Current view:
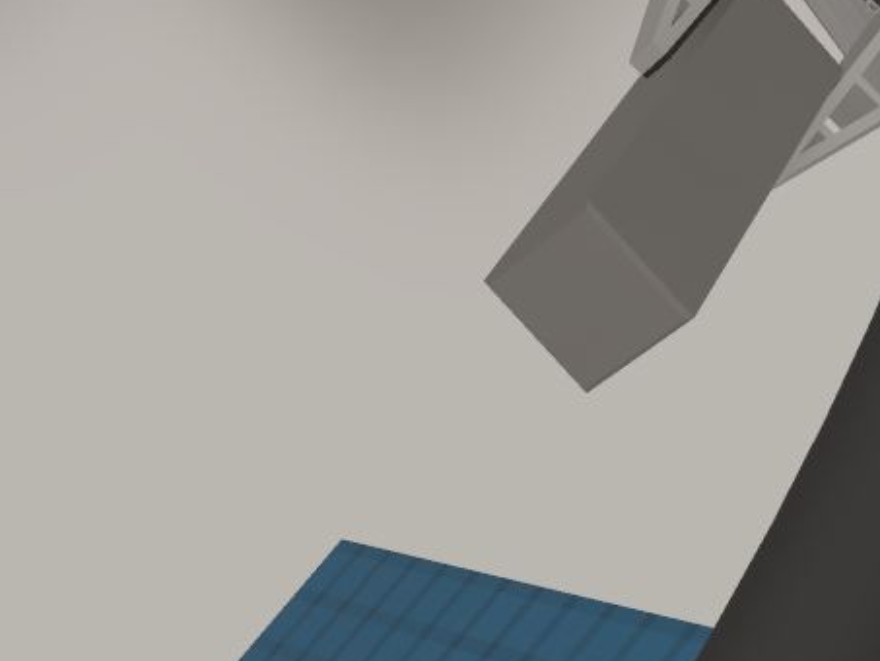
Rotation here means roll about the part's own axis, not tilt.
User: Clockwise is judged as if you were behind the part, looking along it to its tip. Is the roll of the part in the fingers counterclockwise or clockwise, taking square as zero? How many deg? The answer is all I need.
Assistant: counterclockwise, 5°
